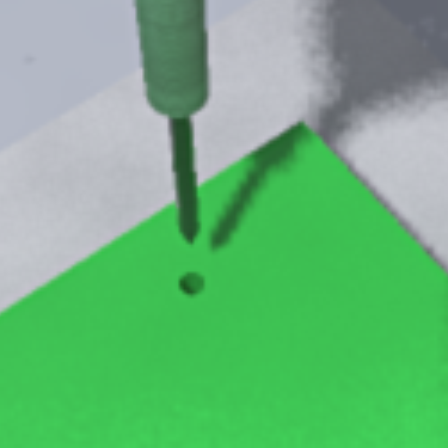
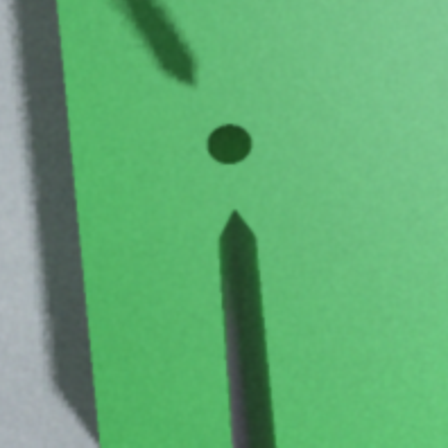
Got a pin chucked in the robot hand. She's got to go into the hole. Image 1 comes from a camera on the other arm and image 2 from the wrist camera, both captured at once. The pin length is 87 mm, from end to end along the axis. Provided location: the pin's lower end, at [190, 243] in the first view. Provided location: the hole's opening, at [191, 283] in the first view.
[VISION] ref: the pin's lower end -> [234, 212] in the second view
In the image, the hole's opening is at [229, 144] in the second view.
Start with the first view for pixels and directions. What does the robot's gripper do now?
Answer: It's lined up and straight, so slide it straight in.
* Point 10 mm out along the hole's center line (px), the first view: [189, 246]
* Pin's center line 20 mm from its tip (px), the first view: [183, 157]
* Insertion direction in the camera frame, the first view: [-0.03, 0.48, 0.87]
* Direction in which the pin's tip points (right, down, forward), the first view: [-0.02, 0.49, 0.87]
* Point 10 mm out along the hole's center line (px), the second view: [235, 213]
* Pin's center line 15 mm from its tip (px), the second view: [244, 332]
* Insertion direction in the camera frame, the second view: [-0.03, -0.36, 0.93]
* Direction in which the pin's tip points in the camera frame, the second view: [-0.02, -0.37, 0.93]
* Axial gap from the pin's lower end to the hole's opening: 10.4 mm
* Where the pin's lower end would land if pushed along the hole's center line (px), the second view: [228, 140]
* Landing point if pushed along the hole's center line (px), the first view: [193, 282]
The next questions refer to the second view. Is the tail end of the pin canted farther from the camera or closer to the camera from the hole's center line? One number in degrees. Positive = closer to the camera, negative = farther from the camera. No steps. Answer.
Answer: -0.2
